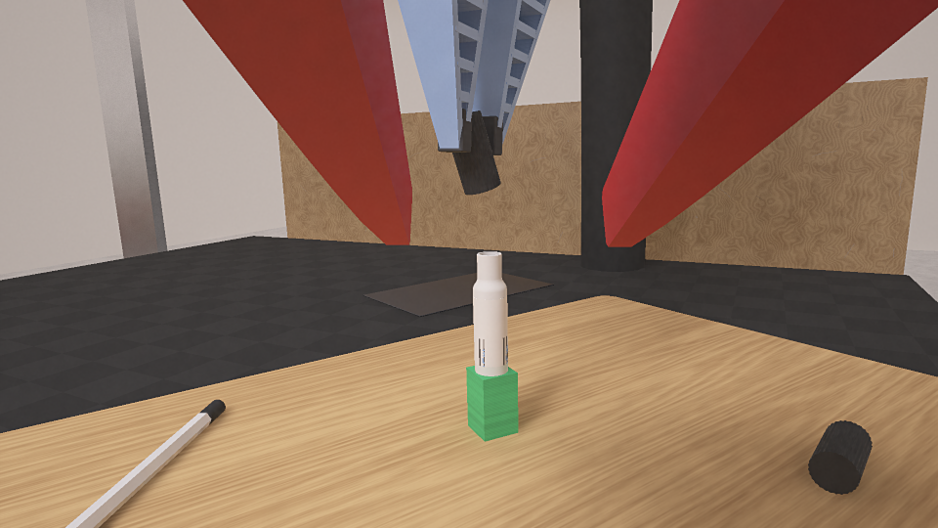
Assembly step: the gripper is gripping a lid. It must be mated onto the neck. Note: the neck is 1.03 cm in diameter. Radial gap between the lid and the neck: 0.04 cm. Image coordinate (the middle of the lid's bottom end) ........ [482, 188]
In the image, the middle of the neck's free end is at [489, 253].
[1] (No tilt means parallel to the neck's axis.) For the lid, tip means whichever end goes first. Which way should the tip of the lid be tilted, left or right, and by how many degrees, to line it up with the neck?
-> Left, 15 degrees
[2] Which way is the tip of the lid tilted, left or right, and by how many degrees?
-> Right, 15 degrees
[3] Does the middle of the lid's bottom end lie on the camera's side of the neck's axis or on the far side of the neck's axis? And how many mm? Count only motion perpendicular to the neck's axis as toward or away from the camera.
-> Hard to tell from this view: somewhere between 9 mm to the camera's side and 2 mm to the far side. I'd look again from closer, or from another side.
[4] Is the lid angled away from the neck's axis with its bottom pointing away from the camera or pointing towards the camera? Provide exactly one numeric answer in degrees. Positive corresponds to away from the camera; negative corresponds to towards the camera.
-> 10
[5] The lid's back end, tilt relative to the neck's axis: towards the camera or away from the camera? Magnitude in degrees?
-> Towards, 10°
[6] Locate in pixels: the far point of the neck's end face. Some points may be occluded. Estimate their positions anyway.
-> [489, 251]
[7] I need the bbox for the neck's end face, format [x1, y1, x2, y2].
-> [476, 251, 501, 255]
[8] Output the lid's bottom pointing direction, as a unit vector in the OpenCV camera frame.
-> [0.29, 0.90, 0.33]
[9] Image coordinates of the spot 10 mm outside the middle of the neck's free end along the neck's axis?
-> [488, 229]
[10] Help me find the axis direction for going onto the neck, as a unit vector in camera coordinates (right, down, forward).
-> [0.03, 0.98, 0.19]
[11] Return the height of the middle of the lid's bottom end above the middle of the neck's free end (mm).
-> 27 mm
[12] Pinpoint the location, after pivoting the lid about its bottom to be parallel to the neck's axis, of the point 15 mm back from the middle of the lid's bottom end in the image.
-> [482, 150]
